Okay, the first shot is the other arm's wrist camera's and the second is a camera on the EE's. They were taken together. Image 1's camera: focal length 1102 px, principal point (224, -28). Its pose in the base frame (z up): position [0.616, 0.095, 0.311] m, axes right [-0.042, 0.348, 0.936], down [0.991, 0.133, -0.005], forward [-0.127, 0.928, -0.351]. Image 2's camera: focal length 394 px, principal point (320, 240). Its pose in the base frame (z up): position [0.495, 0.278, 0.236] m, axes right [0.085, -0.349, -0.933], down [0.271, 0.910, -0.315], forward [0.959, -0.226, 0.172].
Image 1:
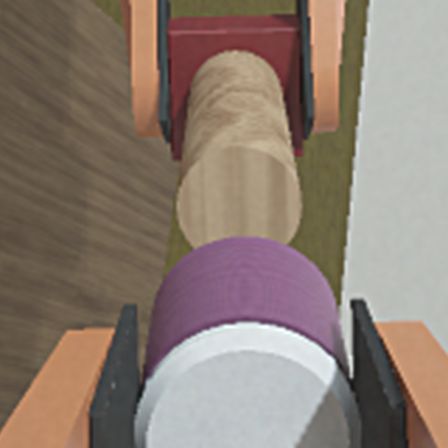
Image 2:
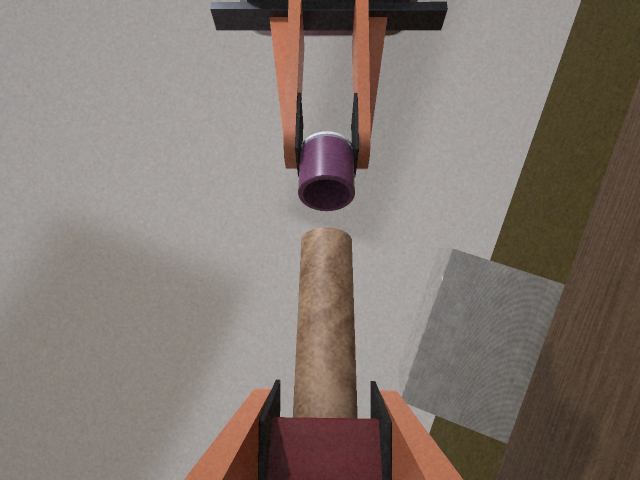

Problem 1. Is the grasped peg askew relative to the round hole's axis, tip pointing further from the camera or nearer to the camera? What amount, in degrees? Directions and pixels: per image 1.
0 degrees
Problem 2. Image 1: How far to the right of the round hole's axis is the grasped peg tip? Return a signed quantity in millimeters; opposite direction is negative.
0
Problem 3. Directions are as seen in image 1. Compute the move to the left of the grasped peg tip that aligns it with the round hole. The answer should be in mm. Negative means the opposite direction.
0
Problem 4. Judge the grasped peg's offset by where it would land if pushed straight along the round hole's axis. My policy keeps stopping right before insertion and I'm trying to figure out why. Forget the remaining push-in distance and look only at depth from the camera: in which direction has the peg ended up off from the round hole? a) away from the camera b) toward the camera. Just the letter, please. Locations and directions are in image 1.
b
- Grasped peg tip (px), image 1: (239, 206)
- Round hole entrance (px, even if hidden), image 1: (244, 323)
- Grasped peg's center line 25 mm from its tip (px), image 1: (237, 151)
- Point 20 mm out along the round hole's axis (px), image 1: (242, 255)
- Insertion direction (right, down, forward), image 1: [0.00, 0.16, -0.99]
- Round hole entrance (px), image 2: (326, 194)
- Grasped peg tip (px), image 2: (326, 241)
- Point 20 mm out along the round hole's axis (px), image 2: (325, 237)
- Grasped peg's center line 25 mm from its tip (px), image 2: (326, 307)
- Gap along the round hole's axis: 25 mm
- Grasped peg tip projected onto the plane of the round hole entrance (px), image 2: (327, 186)
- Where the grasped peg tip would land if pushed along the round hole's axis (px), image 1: (241, 283)
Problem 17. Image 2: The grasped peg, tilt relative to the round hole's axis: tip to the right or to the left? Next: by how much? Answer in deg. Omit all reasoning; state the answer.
0 degrees
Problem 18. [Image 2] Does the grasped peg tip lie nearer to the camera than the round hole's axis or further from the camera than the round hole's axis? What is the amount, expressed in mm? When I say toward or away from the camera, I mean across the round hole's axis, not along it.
Nearer, 5 mm
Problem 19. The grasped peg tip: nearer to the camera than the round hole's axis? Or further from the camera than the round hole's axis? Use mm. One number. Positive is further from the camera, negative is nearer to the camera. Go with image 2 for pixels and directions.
-5
